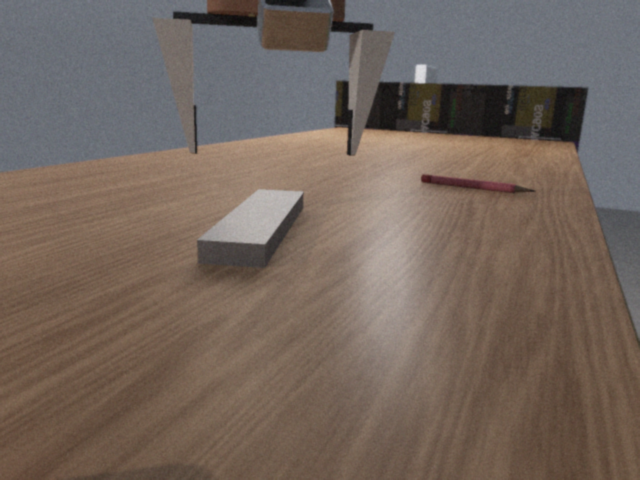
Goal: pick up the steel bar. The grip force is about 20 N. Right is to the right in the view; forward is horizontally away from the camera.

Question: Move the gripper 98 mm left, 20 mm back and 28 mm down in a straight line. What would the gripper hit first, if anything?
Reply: Nothing
